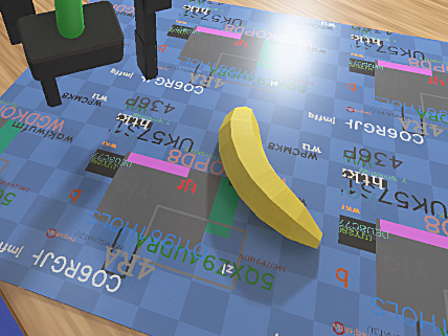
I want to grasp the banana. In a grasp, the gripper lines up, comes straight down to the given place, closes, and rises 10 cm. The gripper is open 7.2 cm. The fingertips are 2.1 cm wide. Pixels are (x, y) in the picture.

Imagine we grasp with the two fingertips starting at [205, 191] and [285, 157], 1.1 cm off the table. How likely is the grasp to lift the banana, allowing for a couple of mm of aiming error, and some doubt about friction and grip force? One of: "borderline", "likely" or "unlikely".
likely
